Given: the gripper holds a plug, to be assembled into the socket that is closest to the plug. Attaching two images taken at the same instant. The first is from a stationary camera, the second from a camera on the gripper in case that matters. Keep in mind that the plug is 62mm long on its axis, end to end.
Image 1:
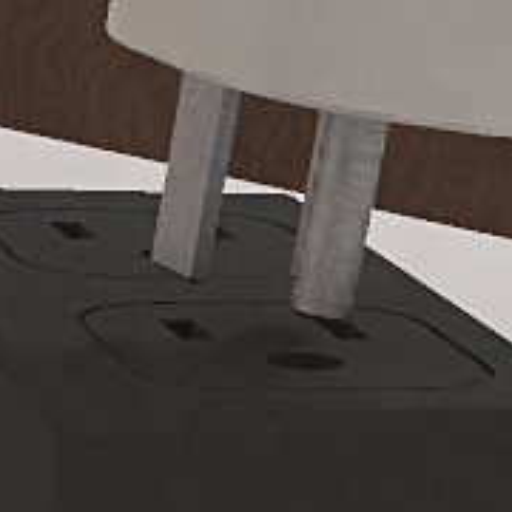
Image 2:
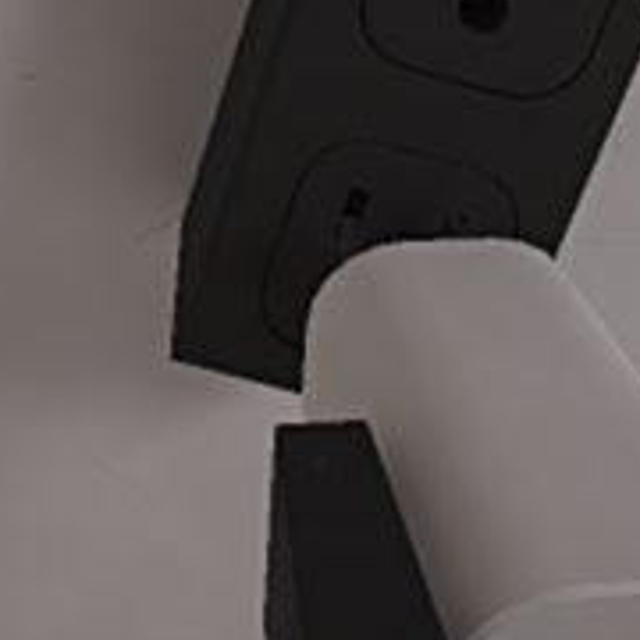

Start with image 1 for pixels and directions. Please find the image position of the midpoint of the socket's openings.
(283, 344)
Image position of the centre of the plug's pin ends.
(281, 298)
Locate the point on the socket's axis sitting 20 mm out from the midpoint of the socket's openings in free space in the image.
(293, 87)
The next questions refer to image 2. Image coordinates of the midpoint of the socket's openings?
(387, 263)
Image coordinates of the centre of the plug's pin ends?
(392, 271)
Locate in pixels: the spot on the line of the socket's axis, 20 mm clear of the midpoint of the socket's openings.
(412, 355)
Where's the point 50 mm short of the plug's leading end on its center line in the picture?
(558, 610)
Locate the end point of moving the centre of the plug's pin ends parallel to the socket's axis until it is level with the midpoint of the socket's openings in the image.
(388, 257)
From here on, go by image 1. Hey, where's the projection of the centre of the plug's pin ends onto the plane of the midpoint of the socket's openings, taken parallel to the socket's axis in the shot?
(279, 341)
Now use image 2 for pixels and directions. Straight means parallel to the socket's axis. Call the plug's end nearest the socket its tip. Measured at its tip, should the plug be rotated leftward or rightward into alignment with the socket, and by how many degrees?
Rightward, 6.6°
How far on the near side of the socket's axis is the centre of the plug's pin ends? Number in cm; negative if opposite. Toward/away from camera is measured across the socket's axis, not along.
0.1
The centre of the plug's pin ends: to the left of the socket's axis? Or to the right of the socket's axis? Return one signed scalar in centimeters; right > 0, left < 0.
0.0
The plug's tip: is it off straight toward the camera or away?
Toward, by 5.2°.
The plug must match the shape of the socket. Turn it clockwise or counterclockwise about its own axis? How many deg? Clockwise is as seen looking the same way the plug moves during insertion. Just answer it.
Clockwise, 14.7°
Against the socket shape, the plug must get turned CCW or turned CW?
CW
